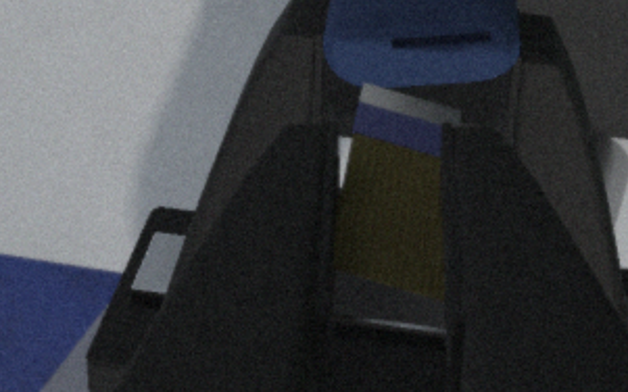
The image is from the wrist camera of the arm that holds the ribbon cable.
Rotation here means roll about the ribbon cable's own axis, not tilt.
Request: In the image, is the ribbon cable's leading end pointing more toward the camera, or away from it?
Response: away
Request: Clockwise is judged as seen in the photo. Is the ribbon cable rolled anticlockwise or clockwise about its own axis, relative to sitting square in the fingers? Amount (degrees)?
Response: clockwise, 14 degrees
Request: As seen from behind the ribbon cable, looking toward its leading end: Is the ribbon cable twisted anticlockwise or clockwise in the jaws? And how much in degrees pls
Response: clockwise, 14 degrees
